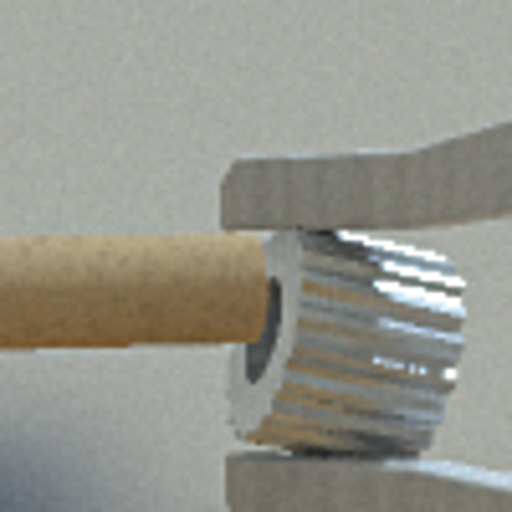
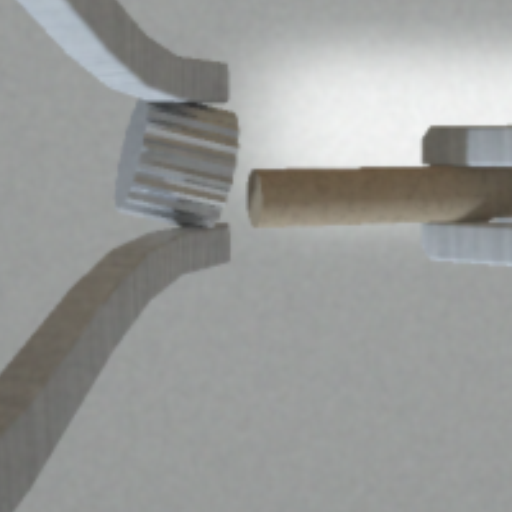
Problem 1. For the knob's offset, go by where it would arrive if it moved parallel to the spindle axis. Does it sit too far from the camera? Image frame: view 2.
Yes.
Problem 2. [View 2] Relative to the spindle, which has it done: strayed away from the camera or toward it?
away
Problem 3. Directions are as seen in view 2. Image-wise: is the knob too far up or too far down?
Too far up
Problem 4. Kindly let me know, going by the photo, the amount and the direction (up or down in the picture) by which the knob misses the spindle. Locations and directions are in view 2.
Up, 3.9 mm
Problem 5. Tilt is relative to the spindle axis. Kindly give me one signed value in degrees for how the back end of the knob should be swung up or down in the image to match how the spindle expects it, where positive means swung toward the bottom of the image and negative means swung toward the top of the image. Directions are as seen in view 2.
+13°
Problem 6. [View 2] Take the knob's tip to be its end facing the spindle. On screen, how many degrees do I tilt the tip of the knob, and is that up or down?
13°, up
